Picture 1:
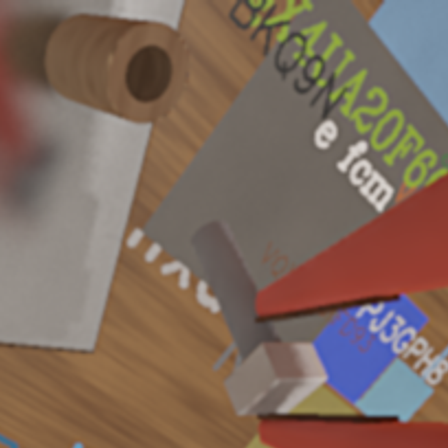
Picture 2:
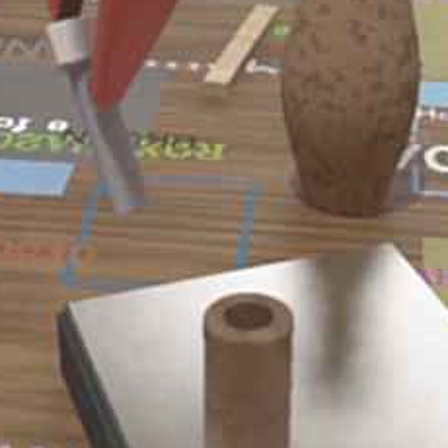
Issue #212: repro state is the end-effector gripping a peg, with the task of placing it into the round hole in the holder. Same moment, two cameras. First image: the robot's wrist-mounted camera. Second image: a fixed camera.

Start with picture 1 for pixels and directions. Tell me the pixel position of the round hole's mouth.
(148, 74)

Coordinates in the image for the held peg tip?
(209, 234)

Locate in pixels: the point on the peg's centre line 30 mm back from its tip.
(267, 363)

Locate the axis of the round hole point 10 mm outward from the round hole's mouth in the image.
(173, 80)

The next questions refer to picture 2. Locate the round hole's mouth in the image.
(248, 316)

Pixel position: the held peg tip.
(131, 210)

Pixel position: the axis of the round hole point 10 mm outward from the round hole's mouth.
(249, 270)

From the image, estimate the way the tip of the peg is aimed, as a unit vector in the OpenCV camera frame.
[0.30, 0.95, 0.01]

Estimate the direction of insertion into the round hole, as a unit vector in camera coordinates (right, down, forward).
[-0.03, 0.88, 0.48]

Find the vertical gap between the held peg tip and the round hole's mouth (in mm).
12.2 mm

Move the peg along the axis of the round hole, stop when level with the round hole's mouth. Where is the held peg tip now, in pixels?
(133, 264)

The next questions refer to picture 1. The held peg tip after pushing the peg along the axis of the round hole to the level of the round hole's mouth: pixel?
(181, 219)

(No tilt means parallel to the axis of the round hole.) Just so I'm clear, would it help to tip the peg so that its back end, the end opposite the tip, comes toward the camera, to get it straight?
Yes

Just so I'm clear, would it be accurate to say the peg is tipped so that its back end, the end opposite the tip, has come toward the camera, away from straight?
No

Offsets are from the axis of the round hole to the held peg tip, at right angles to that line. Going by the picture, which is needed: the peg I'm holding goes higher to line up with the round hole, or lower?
higher

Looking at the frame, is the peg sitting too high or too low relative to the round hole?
Too low

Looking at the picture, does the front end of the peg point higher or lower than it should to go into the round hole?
higher

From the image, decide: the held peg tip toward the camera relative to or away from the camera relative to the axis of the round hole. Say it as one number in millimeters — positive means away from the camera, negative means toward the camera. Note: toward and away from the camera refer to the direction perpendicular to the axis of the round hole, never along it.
18.6
